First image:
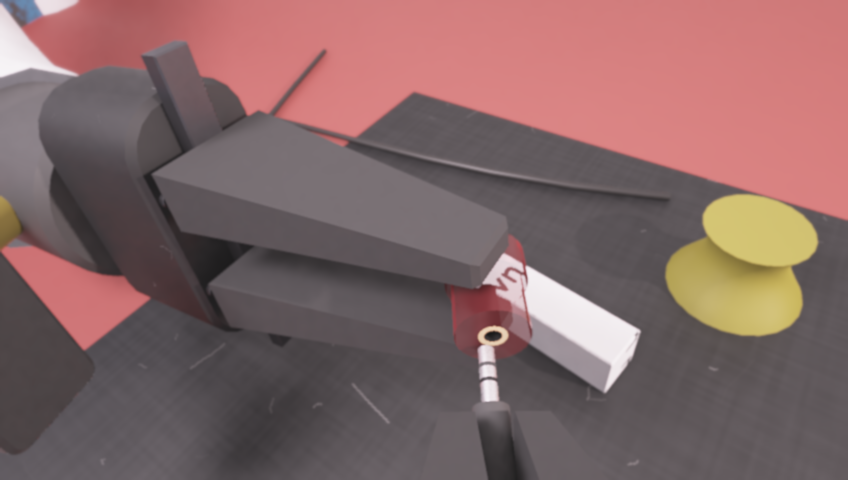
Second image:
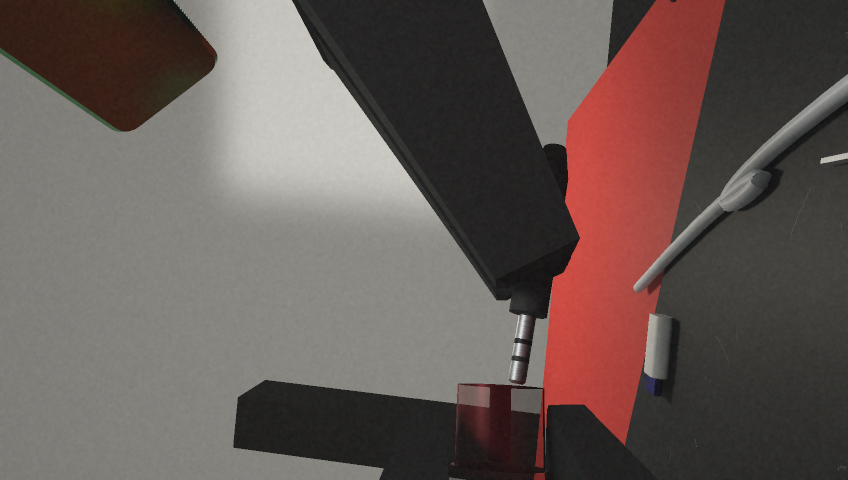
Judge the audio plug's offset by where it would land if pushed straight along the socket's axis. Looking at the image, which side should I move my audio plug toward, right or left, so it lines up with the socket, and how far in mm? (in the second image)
Left, 3.1 mm

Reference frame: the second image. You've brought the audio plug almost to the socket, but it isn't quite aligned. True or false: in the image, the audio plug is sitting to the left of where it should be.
False

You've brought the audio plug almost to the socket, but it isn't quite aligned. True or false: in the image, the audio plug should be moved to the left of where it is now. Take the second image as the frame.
True

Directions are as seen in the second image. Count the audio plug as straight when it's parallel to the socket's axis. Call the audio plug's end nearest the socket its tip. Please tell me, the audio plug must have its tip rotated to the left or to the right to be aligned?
To the right.

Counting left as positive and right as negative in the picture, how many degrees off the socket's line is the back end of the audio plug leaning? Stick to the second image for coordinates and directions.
-8.9°

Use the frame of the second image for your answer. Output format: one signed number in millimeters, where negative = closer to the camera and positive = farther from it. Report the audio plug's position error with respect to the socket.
-1.5

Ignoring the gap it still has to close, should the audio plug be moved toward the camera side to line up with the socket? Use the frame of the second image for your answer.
No
